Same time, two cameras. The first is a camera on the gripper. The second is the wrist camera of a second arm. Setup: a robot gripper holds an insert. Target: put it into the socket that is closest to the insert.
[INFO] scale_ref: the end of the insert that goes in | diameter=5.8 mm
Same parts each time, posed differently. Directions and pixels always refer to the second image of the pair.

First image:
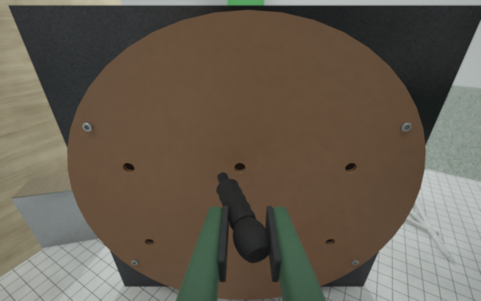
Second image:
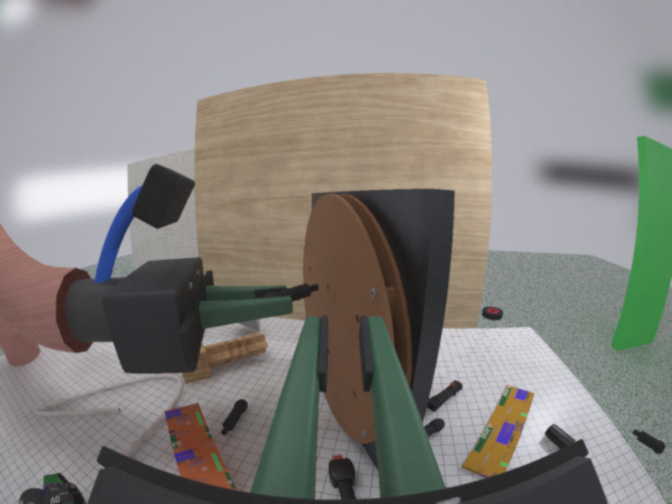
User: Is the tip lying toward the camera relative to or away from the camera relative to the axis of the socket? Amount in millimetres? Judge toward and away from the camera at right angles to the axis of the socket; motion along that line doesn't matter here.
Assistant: away, 9.4 mm
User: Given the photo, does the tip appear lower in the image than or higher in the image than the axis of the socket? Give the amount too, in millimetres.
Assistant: higher, 2.2 mm
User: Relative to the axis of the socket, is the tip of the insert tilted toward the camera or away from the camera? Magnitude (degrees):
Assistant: away, 18°
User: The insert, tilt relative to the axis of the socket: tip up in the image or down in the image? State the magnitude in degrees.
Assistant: up, 10°
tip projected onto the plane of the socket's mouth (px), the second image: [324, 286]
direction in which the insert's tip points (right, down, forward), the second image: [0.78, -0.18, 0.60]

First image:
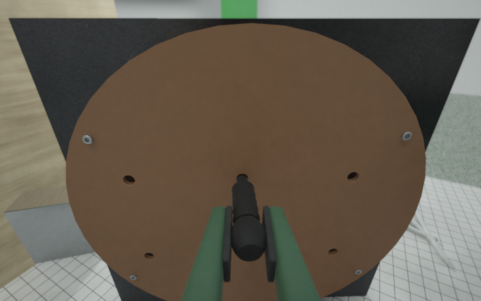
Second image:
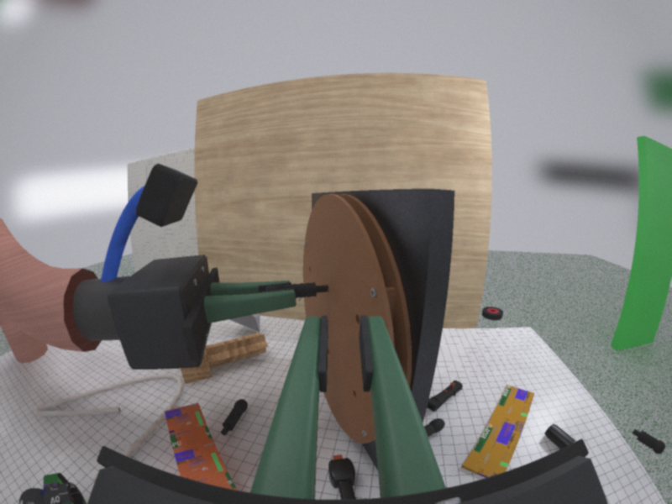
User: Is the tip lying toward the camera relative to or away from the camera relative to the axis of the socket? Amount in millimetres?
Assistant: away, 0.2 mm
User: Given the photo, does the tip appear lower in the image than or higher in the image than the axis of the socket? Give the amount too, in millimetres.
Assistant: higher, 0.1 mm
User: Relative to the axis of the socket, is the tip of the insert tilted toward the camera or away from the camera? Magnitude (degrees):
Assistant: away, 2°
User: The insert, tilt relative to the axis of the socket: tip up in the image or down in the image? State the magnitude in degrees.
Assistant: down, 1°
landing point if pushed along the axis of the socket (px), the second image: [327, 288]
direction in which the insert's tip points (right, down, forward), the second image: [0.94, -0.04, 0.35]

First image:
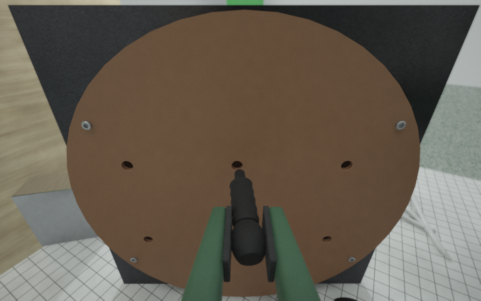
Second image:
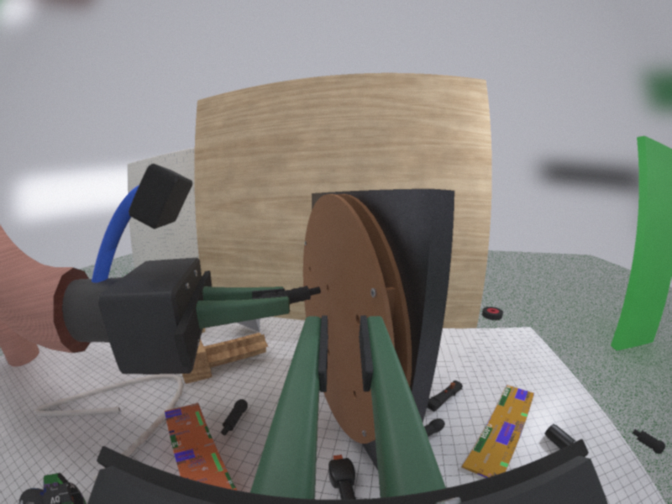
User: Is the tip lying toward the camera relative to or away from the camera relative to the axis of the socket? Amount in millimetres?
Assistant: toward, 1.2 mm
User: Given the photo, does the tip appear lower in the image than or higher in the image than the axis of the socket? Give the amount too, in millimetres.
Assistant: lower, 0.5 mm
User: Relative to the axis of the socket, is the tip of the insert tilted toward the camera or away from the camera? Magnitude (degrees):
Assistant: away, 3°
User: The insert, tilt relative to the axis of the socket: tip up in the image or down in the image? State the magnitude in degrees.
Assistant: up, 7°
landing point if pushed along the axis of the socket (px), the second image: [328, 289]
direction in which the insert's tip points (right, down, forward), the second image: [0.91, -0.17, 0.37]

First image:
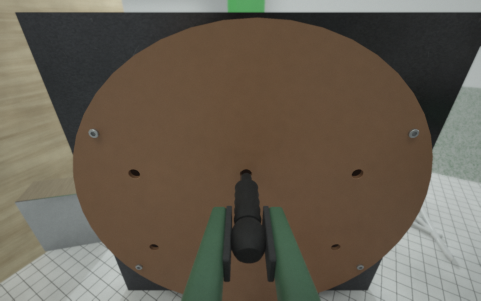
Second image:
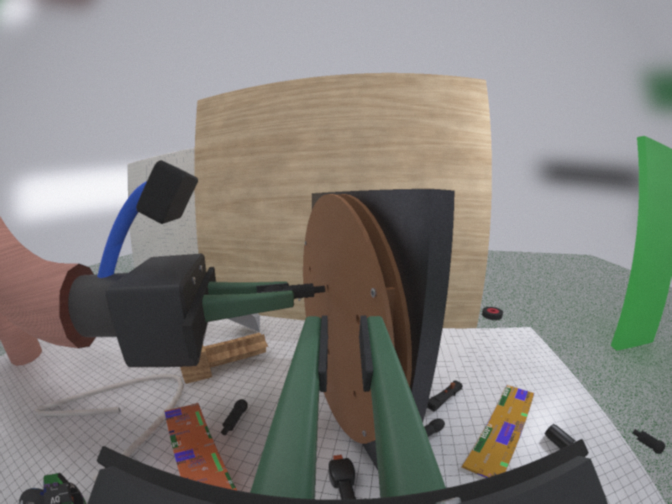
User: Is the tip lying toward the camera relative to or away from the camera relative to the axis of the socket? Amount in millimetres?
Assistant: 0.0 mm
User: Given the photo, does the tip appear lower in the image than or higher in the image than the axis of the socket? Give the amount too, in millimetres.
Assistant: 0.0 mm
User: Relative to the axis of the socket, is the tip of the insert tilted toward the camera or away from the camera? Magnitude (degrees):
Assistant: 0°
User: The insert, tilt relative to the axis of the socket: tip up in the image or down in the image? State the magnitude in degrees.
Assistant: 0°
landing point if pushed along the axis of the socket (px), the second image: [327, 288]
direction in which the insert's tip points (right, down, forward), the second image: [0.95, -0.07, 0.31]

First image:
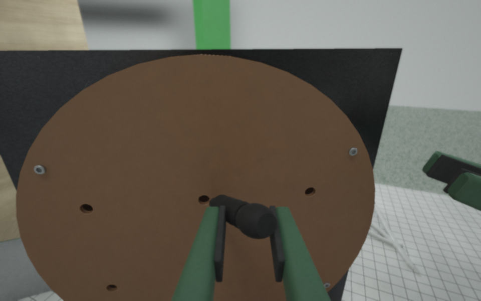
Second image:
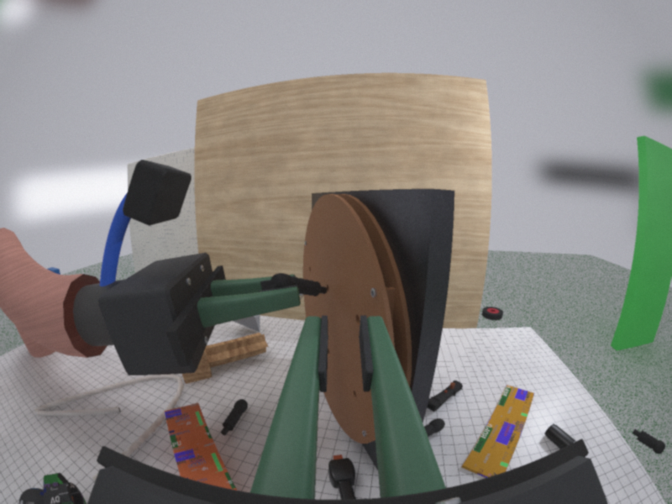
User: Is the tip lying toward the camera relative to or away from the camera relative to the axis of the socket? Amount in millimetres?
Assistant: toward, 5.3 mm
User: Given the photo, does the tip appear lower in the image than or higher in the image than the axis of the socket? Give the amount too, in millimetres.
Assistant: lower, 1.3 mm
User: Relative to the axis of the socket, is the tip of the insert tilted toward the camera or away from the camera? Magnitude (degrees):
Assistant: away, 31°
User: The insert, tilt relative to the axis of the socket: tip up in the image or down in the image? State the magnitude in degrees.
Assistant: down, 12°
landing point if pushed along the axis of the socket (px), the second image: [329, 289]
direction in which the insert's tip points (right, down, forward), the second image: [0.67, 0.22, 0.71]
